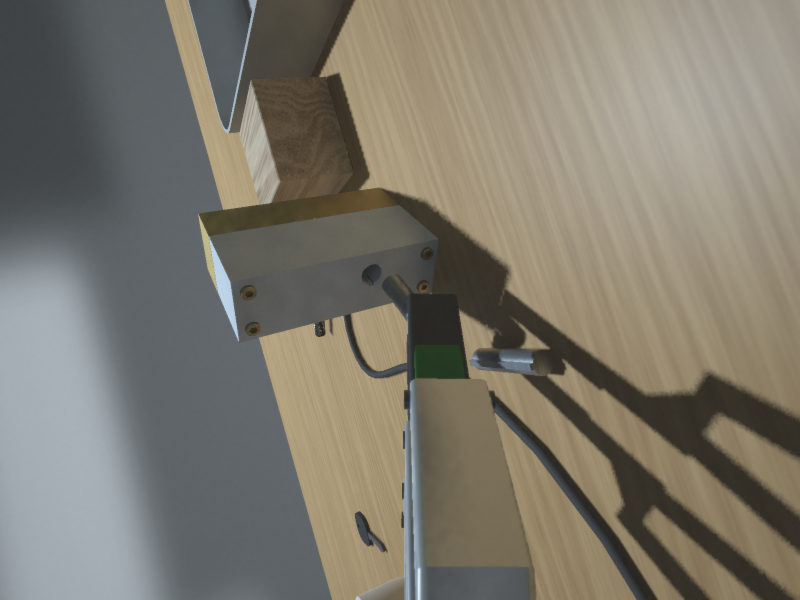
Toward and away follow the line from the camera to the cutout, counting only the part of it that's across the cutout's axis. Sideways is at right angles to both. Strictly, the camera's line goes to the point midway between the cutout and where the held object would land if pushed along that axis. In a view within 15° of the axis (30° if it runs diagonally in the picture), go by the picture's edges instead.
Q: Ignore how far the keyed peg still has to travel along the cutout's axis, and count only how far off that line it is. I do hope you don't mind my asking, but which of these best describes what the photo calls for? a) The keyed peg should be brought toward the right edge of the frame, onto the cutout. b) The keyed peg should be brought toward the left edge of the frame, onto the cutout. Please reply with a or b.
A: b
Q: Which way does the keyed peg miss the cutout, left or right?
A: right
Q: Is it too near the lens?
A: No
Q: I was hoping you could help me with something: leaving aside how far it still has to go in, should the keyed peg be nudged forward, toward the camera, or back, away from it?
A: forward
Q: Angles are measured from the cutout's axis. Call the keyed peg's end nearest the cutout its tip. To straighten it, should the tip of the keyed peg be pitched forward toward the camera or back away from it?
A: The tip should be pitched back away from the camera.
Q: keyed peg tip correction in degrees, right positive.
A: -3.2
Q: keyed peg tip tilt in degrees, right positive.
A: 3.2
